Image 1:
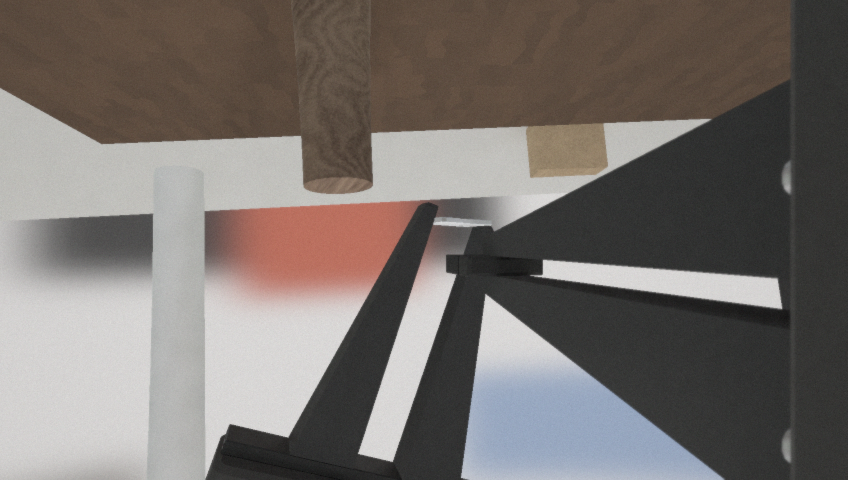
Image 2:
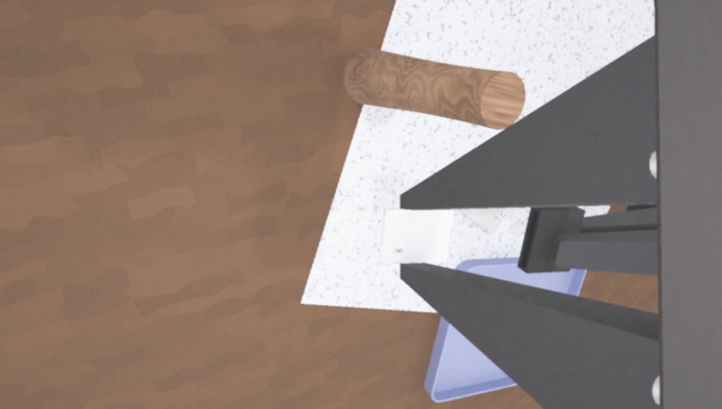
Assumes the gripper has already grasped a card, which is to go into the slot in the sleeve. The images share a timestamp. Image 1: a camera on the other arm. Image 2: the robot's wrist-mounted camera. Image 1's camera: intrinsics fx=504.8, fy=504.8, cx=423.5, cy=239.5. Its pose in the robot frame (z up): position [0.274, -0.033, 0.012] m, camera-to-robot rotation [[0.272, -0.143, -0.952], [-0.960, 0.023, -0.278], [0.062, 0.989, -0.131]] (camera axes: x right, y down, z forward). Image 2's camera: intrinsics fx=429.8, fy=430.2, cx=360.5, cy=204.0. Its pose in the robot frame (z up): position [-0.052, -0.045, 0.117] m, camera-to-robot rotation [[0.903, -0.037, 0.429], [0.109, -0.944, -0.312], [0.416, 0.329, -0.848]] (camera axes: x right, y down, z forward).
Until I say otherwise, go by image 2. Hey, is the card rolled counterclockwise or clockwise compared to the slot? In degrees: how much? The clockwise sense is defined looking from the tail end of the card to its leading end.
counterclockwise, 3°
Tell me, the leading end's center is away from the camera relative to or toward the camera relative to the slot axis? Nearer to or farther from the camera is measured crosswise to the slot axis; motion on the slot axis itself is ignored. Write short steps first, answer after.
Image 2: leading end at (449,235), slot at (528,239)
Image 1: leading end at (467,221), slot at (480,263)
Let g be the gap along the axis, d the offset away from image 2's camera, and s the offset downward in image 2
s ≈ -2.1 mm
In image 2 it looks 33.0 mm out along the axis: 0.78 g + 0.63 d = 33.0
In image 1 it looks -18.0 mm across the axis (down is positive): -0.96 d + 0.27 s = -18.0
Solving: g = 27.6 mm, d = 18.2 mm
So: away
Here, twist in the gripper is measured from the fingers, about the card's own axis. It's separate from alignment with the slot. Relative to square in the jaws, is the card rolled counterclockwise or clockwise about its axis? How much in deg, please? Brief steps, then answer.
Across its leading end, its midline runs from (445,261) to (452,209)
Square in the fingers, that would run from (449,262) to (449,208)
So it's rolled about 16° clockwise
So: clockwise, 16°
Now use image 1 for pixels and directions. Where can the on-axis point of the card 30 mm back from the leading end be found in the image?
(445,223)
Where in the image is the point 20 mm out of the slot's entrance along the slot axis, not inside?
(462,261)
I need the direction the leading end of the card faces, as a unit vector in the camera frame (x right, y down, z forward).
[0.28, 0.00, -0.96]
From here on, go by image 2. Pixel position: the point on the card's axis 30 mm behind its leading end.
(386,236)
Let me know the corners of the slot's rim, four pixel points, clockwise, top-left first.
(532,210), (537,212), (524,268), (519,264)
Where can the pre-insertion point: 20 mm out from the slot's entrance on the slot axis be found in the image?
(487,240)
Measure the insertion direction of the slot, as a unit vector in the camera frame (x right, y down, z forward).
[0.95, 0.01, 0.30]
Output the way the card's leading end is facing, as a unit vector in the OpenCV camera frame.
[0.95, 0.01, 0.30]
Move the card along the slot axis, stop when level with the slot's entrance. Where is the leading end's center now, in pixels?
(502,235)
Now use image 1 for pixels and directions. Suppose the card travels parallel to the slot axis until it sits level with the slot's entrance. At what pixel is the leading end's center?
(492,218)
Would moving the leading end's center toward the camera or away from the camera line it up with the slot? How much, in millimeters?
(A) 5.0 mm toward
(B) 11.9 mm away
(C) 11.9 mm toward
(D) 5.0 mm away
A
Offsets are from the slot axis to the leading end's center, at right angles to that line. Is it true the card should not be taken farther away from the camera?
Yes
